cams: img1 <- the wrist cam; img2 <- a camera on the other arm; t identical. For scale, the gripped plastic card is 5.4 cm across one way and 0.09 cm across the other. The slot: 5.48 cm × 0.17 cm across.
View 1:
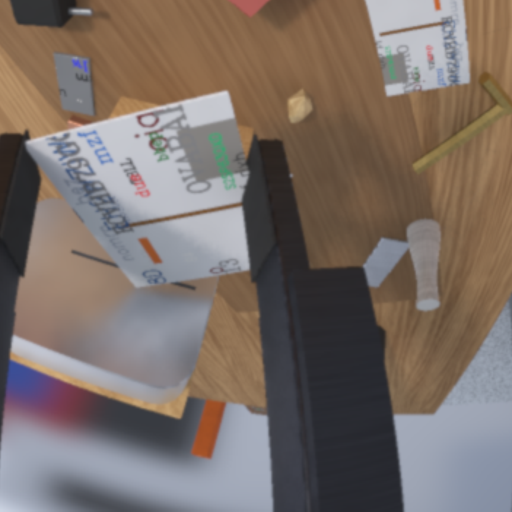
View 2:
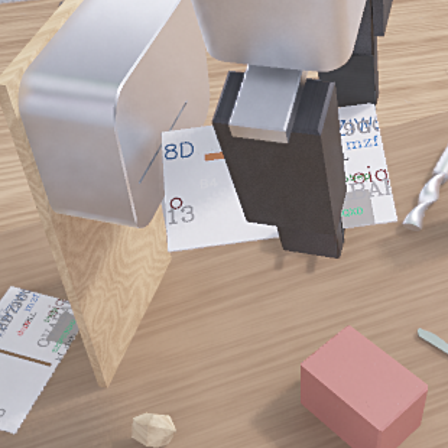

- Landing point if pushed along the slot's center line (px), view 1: [198, 288]
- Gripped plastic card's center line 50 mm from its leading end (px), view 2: [292, 172]
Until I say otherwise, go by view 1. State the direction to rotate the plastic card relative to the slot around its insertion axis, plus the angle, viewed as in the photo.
clockwise, 17°
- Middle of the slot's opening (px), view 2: [164, 140]
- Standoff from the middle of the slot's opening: 0.0109 m
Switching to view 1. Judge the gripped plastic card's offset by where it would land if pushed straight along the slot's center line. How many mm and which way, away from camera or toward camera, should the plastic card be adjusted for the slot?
4.3 mm away from the camera.
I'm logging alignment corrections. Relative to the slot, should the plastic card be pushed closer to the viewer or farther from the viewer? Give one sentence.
It should be pushed farther from the viewer.
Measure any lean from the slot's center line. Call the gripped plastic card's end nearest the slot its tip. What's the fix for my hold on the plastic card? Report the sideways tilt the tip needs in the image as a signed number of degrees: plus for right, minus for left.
-21°
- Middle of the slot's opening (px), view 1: [132, 270]
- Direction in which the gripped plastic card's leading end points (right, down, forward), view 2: [-0.99, 0.13, 0.03]
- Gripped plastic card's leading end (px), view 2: [164, 190]
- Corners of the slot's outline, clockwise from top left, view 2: [186, 100], [186, 103], [140, 183], [139, 180]
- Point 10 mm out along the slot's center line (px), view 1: [132, 259]
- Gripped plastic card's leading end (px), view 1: [201, 277]
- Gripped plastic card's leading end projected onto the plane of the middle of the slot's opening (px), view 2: [138, 185]
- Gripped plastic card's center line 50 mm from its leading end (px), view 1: [162, 204]
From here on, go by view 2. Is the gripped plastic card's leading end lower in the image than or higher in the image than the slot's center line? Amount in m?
Lower, 0.0196 m
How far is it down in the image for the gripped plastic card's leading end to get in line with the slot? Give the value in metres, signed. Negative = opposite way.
-0.0196
